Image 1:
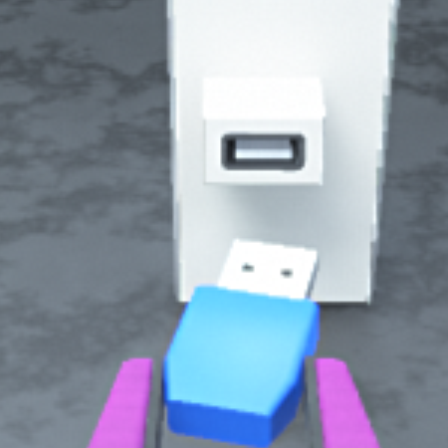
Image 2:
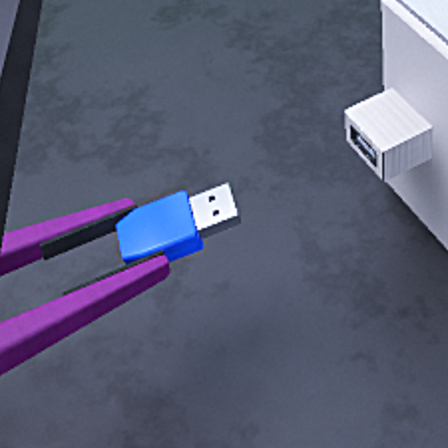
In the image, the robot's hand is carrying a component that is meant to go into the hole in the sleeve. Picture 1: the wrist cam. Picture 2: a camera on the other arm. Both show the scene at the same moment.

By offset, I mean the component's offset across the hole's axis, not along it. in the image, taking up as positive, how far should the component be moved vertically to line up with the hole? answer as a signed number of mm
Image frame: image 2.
-1.5 mm
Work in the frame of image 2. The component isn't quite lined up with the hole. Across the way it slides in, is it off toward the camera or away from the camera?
toward
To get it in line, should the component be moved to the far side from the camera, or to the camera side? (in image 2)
To the far side from the camera, 3.4 mm.
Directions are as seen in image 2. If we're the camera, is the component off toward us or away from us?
toward us
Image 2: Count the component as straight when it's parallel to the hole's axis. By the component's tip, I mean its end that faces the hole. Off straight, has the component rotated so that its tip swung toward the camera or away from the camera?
Toward the camera
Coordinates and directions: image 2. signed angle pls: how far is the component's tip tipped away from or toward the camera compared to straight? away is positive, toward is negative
-16°
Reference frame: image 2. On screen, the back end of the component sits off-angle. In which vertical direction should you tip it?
Down
